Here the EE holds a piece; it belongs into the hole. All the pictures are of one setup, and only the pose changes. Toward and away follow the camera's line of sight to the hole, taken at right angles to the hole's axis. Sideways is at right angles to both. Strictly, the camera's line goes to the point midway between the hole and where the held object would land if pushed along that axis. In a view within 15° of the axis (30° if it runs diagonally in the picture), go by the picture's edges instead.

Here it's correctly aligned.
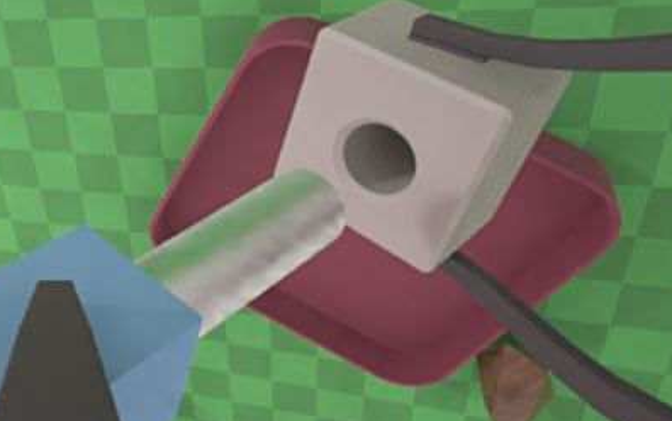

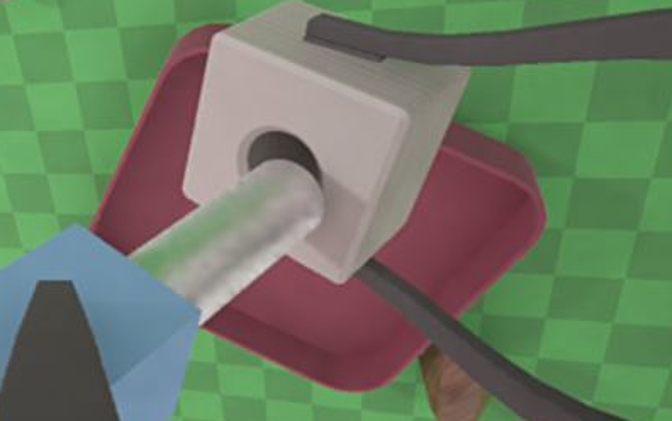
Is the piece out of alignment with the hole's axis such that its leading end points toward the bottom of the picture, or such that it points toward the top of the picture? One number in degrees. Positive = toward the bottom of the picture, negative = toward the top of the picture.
0
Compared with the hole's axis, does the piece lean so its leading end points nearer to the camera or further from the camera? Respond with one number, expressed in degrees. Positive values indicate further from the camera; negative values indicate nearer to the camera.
0
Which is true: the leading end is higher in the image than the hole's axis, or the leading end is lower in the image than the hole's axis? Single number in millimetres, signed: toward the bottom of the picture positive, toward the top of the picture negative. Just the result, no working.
6
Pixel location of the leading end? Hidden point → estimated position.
[288, 195]
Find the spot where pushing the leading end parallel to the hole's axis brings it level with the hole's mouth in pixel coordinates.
[294, 191]

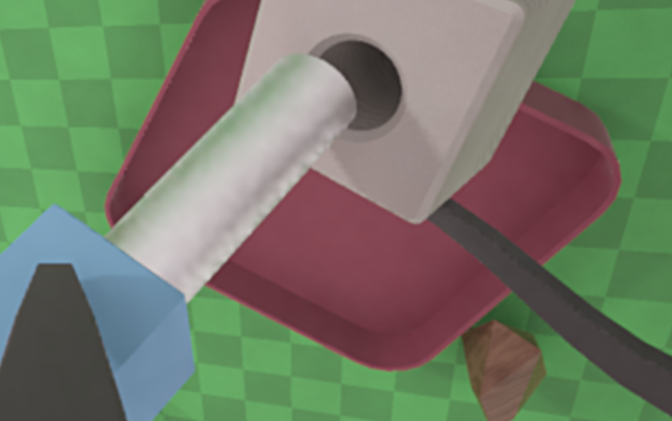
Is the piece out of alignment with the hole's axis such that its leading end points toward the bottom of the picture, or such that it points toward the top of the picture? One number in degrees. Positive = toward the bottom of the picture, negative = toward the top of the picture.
-14
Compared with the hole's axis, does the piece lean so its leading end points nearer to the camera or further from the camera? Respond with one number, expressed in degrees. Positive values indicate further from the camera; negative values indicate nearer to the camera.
-17
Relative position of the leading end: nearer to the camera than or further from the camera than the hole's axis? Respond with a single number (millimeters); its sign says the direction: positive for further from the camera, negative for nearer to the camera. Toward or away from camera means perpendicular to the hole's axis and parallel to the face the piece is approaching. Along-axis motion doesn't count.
4
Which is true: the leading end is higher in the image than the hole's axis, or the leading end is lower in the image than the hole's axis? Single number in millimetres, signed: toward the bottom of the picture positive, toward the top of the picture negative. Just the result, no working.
-4
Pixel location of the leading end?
[316, 89]
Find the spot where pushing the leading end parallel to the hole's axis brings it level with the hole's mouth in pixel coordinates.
[328, 82]

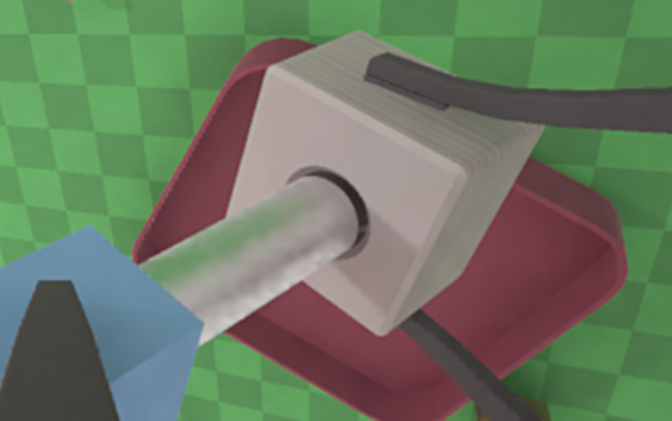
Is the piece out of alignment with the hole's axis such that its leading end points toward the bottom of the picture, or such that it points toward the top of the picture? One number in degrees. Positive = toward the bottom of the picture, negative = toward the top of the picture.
0
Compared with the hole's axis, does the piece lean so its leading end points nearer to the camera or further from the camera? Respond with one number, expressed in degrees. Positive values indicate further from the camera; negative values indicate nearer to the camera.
0
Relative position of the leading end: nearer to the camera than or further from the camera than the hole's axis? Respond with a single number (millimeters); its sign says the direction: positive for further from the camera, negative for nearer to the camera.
0
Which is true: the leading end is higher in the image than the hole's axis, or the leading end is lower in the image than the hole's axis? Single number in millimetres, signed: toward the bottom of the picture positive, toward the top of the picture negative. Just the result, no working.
0
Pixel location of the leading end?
[322, 214]
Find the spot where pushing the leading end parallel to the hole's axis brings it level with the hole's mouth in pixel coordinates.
[324, 213]

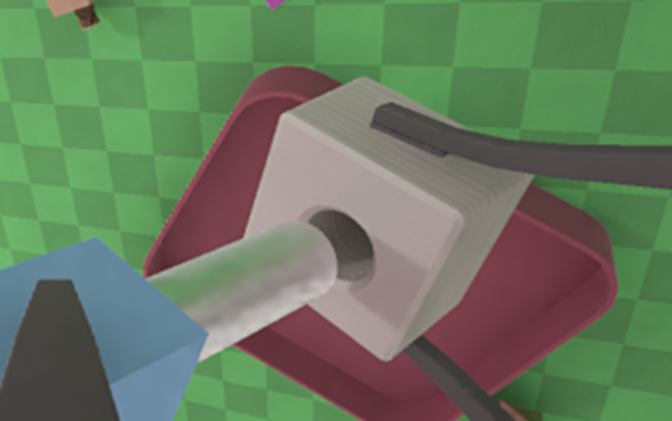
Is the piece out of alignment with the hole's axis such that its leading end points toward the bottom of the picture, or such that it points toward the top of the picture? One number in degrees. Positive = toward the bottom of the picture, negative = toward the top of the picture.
4
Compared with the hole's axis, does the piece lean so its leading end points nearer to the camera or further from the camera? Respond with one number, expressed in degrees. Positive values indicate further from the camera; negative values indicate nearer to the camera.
9
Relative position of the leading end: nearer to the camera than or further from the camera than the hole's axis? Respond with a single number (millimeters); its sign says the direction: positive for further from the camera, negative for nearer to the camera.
-2
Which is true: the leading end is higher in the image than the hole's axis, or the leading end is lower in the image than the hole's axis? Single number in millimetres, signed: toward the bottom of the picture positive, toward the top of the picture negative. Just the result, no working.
-2
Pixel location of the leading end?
[301, 258]
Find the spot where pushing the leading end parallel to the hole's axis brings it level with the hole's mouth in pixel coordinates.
[333, 238]

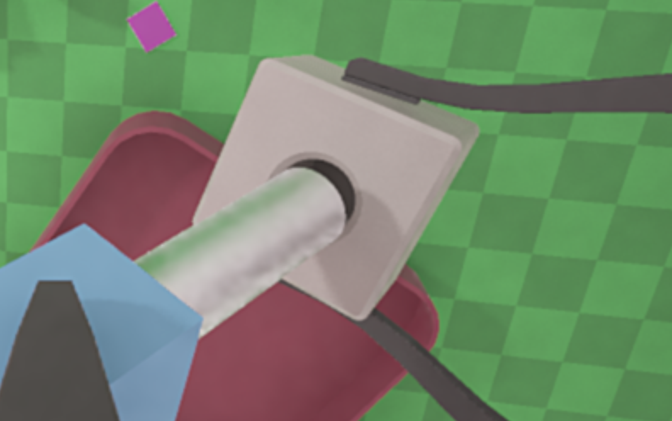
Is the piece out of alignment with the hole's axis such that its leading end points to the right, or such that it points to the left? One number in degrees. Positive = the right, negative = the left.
16
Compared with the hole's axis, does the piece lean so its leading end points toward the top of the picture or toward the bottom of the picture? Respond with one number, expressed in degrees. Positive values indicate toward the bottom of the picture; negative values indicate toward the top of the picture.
-14
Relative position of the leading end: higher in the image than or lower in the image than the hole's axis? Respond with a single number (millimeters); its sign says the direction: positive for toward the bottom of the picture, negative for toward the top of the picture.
0
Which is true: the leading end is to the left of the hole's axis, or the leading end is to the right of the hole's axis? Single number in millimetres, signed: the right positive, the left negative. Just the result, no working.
2
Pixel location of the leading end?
[308, 205]
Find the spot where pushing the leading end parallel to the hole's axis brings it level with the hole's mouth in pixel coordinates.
[319, 198]

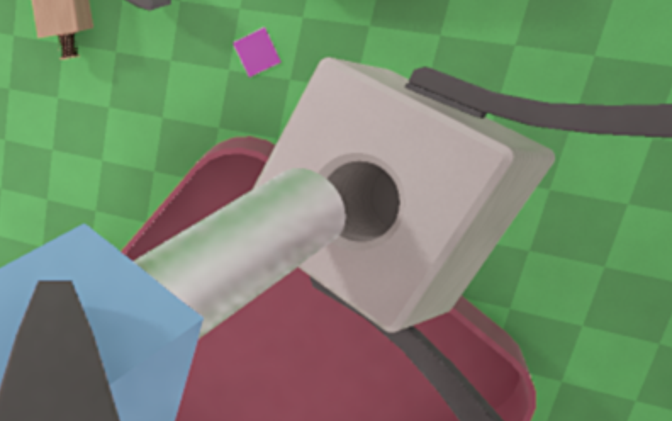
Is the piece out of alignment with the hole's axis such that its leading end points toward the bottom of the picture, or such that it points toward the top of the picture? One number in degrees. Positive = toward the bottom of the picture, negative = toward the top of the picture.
-19
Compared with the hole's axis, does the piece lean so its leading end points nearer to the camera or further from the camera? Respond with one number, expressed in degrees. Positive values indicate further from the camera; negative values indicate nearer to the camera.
-10
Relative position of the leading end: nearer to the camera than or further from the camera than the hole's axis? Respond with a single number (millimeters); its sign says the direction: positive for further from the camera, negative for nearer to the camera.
5
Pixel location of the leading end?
[308, 205]
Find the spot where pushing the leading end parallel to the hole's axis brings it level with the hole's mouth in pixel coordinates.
[333, 203]
